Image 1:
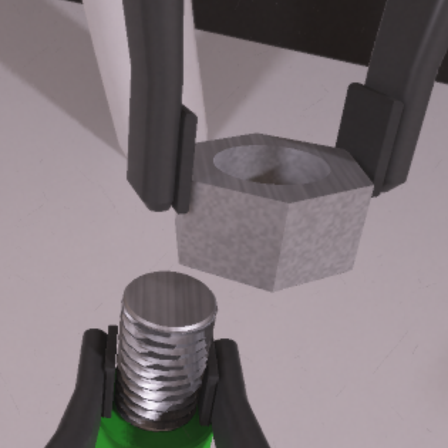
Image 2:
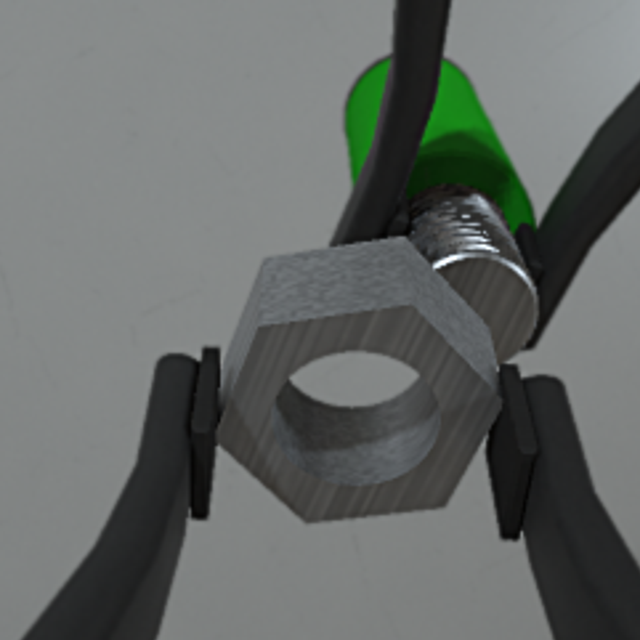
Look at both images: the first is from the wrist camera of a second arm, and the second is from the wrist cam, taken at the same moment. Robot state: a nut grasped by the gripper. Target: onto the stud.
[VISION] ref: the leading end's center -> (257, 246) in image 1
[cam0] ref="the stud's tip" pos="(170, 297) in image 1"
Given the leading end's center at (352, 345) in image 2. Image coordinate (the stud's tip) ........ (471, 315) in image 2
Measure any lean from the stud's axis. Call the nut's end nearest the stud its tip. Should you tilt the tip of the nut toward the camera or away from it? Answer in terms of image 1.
away

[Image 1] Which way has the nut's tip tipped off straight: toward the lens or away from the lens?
Toward the lens, by 7°.

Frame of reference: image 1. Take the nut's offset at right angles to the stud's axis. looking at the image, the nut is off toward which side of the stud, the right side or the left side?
the right side

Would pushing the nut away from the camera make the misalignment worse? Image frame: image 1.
Yes

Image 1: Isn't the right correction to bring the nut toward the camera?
Yes

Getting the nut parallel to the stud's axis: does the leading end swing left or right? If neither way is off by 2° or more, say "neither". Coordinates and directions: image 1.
left
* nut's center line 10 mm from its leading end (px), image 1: (267, 186)
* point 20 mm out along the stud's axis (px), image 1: (185, 189)
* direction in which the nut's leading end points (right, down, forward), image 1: [0.00, 0.84, 0.55]
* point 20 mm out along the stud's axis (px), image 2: (496, 398)
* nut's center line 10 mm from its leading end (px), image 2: (354, 399)
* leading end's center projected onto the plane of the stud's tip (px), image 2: (350, 315)
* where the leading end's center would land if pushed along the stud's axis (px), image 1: (247, 285)

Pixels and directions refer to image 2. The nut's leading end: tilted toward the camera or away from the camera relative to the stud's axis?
toward

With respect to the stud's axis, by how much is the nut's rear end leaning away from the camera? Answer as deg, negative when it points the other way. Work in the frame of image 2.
8
